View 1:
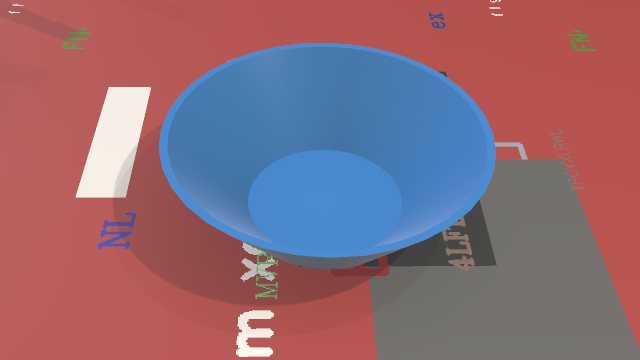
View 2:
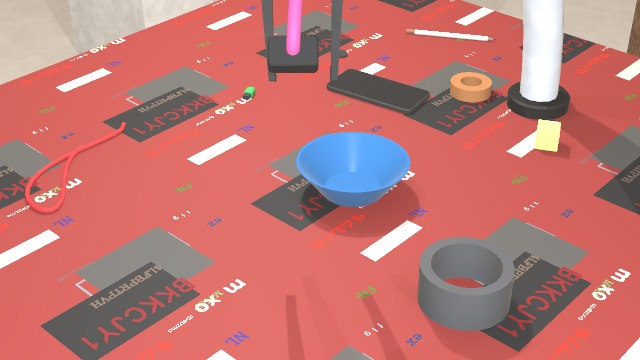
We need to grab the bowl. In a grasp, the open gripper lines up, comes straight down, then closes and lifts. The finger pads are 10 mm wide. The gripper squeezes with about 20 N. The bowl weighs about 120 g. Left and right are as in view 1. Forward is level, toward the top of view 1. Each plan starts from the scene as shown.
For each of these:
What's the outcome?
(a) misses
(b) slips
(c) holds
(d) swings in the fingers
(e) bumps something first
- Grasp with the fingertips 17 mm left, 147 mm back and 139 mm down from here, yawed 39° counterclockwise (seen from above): a
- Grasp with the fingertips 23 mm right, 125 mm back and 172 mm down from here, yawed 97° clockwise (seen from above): d
